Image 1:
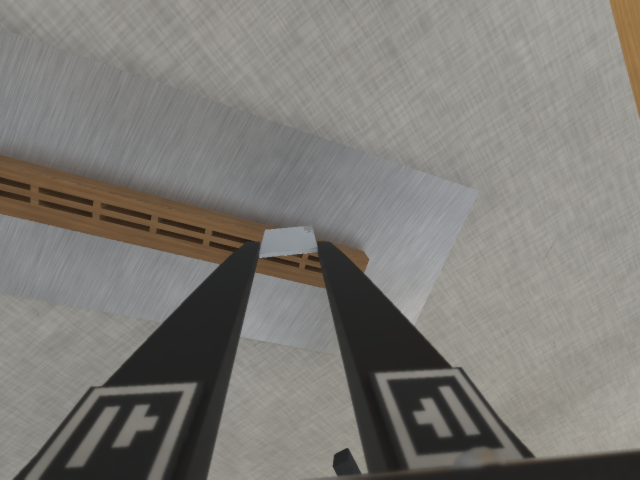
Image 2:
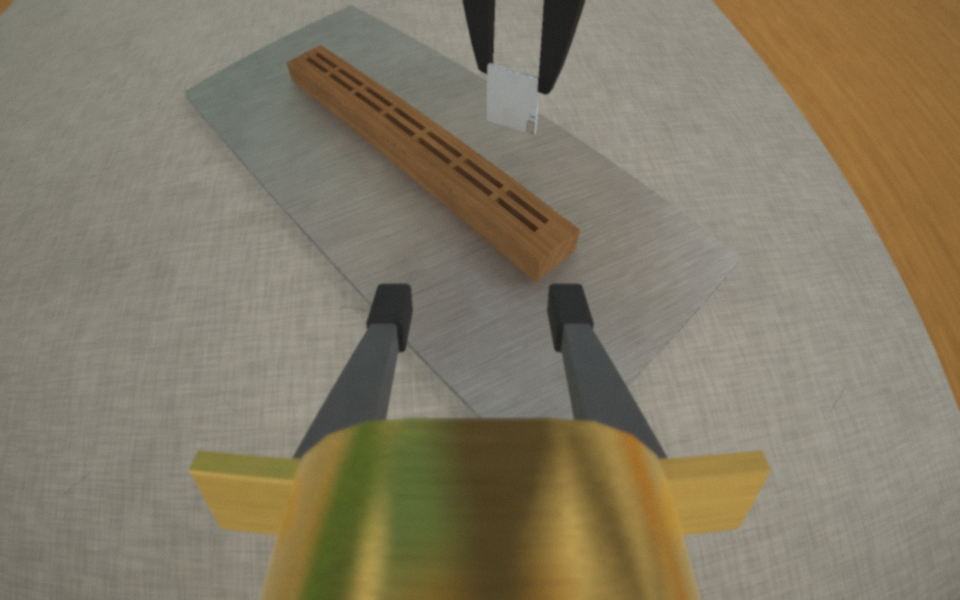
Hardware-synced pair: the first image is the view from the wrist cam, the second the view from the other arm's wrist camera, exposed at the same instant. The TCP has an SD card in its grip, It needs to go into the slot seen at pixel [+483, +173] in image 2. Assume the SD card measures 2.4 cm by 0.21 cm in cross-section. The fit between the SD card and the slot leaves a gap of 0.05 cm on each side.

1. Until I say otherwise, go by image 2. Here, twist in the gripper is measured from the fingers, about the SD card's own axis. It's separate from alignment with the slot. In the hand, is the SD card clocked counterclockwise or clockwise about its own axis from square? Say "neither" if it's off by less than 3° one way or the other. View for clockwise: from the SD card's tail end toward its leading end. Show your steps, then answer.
Across its leading end, its midline runs from (487, 119) to (535, 134)
Square in the fingers, that would run from (489, 118) to (534, 135)
So it's rolled about 6° counterclockwise
So: counterclockwise

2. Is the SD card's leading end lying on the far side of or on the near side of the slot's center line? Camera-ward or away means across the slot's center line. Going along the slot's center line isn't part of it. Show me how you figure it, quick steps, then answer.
Image 2: leading end at (511, 126), slot at (483, 173)
Image 1: leading end at (288, 229), slot at (282, 250)
Let g be the gap along the axis, d the offset away from image 2's camera, and s the offset to the right in image 2
s ≈ 12.5 mm
In image 2 it looks 22.1 mm out along the axis: 0.7 g + 0.71 d - 0.02 s = 22.1
In image 1 it looks -11.1 mm out along the axis: 0.37 g - 0.78 d - 0.5 s = -11.1
Solving: g = 17.3 mm, d = 14.4 mm
So: far side

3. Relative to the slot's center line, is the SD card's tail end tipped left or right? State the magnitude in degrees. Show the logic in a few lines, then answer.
Leading end at (511, 126)
30 mm back along its center line: (513, 74)
If it were straight, that would be at (513, 74)
The difference has a component of 0.0 px left
At about 2.34 px/mm, that's 0.0 / 2.34 = 0.0 mm
Its tail end leans asin(0.0 / 30) = 0° that way
So: 0°

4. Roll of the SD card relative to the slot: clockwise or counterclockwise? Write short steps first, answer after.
Across its leading end, its midline runs from (487, 119) to (535, 134)
Matched to the slot, that would run from (493, 114) to (529, 139)
So it's rolled about 21° counterclockwise
So: counterclockwise

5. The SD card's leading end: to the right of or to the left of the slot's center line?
right

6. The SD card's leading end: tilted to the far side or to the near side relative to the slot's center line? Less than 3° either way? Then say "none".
none
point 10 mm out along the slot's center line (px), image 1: (281, 257)
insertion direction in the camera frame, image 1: [-0.10, -0.33, 0.94]
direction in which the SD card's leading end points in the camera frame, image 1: [-0.10, -0.33, 0.94]
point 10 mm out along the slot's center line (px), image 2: (483, 157)
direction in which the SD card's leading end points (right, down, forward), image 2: [0.00, 0.52, 0.85]
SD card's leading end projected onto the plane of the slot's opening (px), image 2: (509, 153)
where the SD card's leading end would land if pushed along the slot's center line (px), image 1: (288, 220)

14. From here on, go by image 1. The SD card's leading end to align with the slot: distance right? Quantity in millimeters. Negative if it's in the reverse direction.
-3.2

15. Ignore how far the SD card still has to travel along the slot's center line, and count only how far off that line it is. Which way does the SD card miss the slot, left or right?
right
